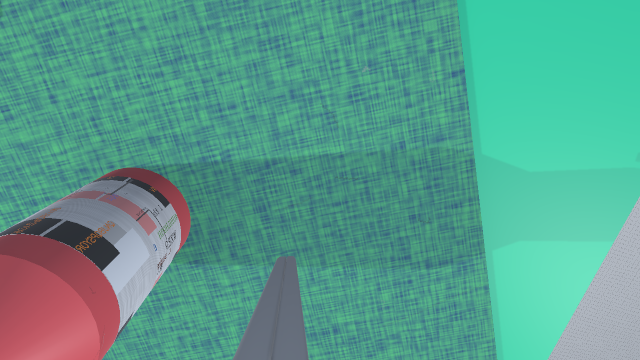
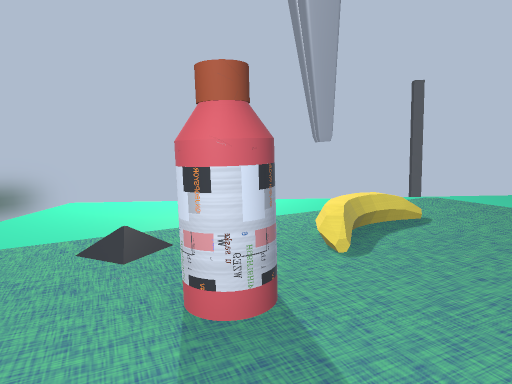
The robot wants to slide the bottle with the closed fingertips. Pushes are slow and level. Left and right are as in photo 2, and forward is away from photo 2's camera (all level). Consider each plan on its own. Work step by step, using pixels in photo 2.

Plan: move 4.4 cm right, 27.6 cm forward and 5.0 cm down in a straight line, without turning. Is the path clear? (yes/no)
Path of the gripper's tip: [322, 141] to [315, 188]
Height above the table: 8.5 cm to 3.5 cm
Nothing is in the way.
Answer: yes

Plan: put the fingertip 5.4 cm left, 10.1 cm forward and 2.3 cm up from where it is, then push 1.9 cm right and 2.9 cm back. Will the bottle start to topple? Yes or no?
Center of mass: [227, 204]
Path: [199, 107] to [227, 99]
The push is 10.8 cm up, and the edge of the base is 2.6 cm past the center of mass.
Tipping takes table friction over about 0.2, and most tables have more.
Answer: Yes

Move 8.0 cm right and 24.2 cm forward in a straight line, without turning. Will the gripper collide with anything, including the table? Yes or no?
Path of the gripper's tip: [322, 141] to [357, 142]
Height above the table: 8.5 cm to 8.5 cm
Nothing is in the way.
Answer: No
